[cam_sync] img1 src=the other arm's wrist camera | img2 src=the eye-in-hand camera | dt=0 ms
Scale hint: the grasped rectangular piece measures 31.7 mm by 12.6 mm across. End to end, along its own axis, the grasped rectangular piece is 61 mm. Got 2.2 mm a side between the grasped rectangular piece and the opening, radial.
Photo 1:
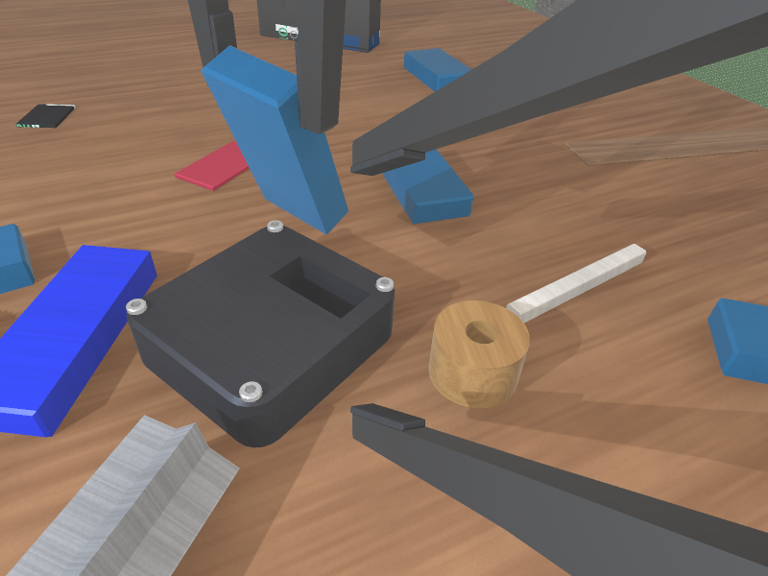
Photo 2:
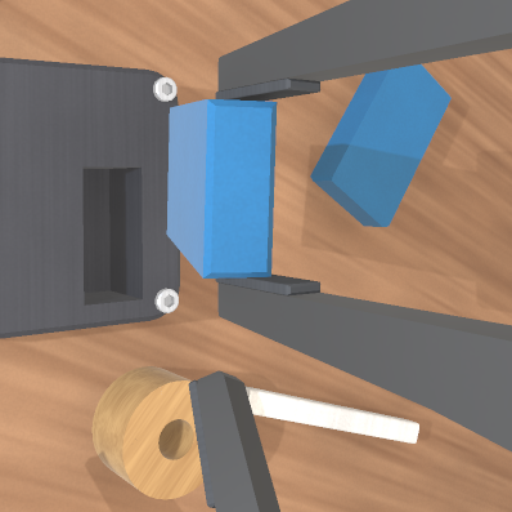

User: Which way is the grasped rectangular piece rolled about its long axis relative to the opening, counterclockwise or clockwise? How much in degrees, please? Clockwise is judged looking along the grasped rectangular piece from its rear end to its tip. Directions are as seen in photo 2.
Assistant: clockwise, 1°

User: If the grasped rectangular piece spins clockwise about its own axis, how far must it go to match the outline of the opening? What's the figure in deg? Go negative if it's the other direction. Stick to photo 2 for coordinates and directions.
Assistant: -1

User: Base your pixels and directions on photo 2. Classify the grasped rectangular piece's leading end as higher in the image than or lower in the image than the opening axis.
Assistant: higher

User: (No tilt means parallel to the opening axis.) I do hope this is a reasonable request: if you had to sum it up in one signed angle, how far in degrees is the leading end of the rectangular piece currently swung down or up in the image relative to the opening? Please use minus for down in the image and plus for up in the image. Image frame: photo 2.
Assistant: +5°

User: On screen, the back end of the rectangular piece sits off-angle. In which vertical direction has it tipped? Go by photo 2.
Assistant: Down

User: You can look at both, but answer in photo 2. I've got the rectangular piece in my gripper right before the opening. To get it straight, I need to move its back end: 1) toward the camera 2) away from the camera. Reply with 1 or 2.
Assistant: 2

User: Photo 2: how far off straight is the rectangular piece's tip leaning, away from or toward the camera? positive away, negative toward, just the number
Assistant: +21°

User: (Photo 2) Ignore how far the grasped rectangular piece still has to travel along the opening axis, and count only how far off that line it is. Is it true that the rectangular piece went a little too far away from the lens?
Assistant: Yes
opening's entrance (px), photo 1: (319,285)
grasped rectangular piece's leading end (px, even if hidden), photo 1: (306,206)
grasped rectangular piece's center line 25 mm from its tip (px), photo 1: (287,160)
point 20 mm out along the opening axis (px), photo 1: (317,241)
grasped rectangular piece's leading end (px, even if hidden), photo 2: (192,171)
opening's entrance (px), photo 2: (113,234)
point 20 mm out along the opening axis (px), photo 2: (147,238)
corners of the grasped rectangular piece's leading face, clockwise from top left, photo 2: (173,112), (213,114), (210,229), (171,229)
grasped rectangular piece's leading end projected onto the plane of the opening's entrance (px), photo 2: (153,173)
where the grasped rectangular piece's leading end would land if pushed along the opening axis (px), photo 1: (309,253)
